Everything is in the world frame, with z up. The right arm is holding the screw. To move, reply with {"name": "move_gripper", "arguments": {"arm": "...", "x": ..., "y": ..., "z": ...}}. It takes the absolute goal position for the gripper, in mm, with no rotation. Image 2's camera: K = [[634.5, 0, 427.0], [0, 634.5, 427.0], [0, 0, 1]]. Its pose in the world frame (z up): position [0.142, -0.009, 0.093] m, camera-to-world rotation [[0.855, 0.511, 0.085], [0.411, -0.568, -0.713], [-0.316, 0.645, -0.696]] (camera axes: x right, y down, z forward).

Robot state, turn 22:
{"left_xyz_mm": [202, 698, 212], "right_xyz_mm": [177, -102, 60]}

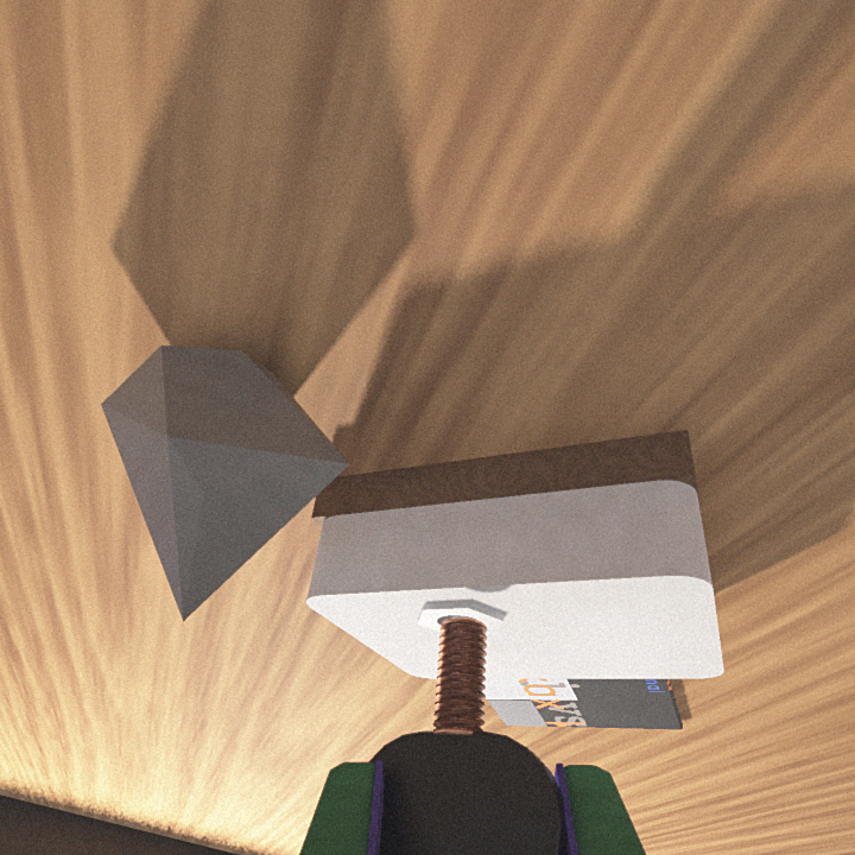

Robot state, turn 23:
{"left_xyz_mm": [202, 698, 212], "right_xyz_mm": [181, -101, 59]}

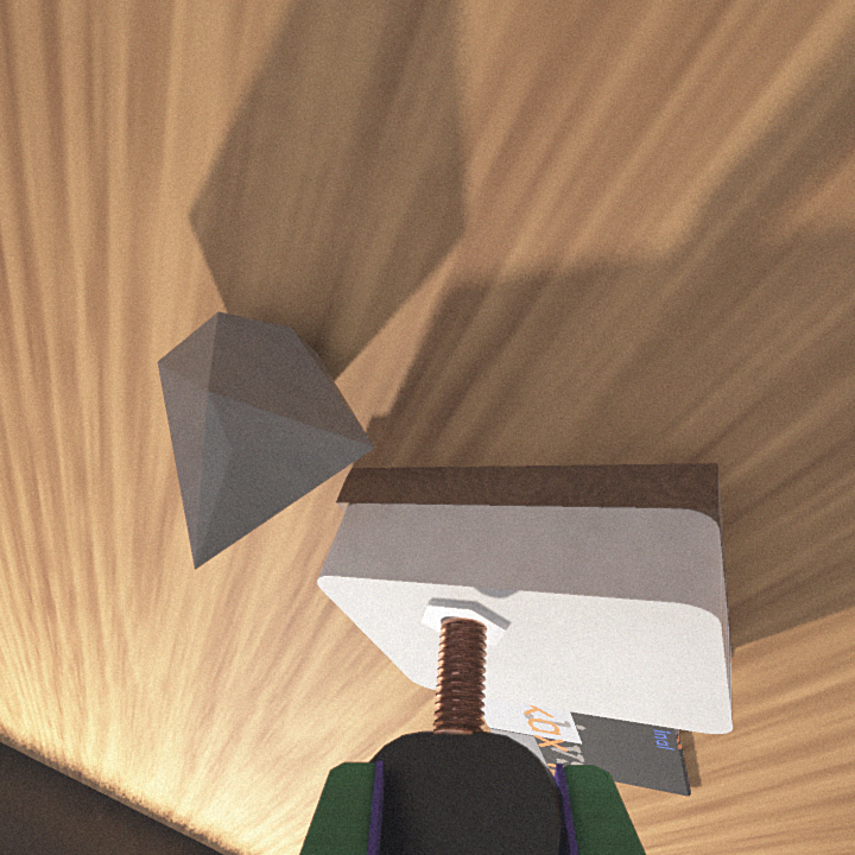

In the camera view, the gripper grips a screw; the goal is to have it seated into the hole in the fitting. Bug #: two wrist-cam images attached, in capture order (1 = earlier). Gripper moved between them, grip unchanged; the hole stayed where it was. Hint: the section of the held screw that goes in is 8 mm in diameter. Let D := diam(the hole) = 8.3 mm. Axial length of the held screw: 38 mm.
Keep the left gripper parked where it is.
{"name": "move_gripper", "arguments": {"arm": "left", "x": 202, "y": 698, "z": 212}}
